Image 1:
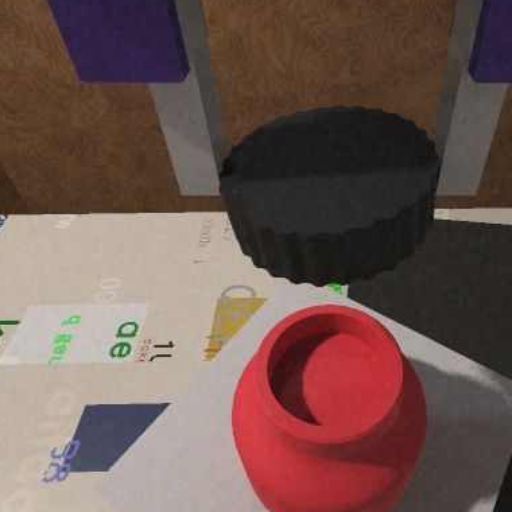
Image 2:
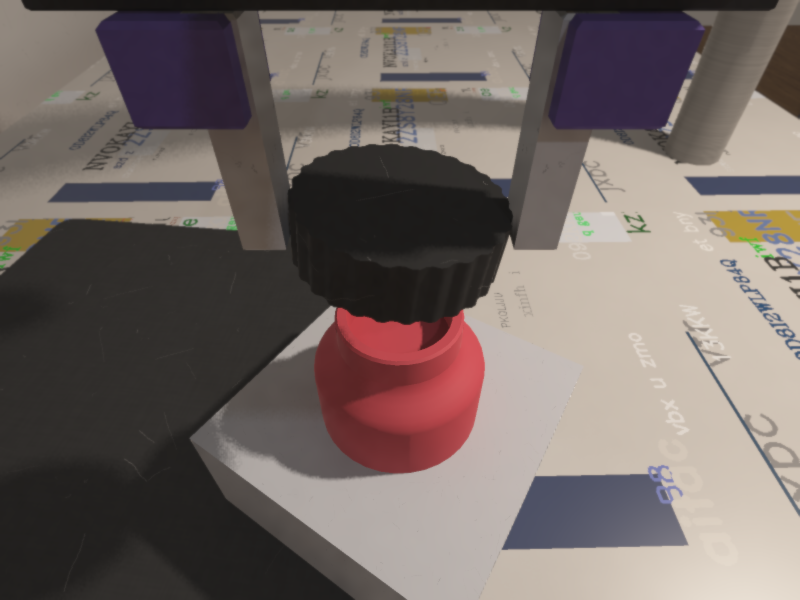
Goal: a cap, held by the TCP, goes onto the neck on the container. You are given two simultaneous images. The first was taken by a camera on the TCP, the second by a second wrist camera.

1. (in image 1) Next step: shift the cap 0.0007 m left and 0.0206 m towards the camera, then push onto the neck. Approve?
Not yet. Tilt the cap's rear end 6 deg right, pivoting on its bottom. Then make that move, and guide it straight on.
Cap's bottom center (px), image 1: (332, 209)
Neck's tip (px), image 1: (329, 364)
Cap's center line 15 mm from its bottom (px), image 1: (326, 162)
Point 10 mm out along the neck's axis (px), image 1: (329, 346)
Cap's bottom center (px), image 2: (395, 249)
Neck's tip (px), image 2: (399, 312)
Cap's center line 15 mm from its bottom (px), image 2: (402, 199)
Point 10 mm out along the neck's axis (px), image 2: (399, 291)
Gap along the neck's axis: 0.0441 m
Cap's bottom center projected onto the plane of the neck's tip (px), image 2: (396, 357)
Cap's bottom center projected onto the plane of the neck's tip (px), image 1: (332, 308)
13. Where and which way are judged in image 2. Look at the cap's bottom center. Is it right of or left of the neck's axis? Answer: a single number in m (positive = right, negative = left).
-0.0010
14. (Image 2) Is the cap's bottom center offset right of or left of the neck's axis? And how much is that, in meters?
Left, 0.0010 m
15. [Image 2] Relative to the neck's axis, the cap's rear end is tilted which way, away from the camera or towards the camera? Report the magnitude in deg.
0 deg
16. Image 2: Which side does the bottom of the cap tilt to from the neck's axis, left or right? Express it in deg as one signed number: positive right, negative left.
-6
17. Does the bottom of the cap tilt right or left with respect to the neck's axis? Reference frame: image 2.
Left
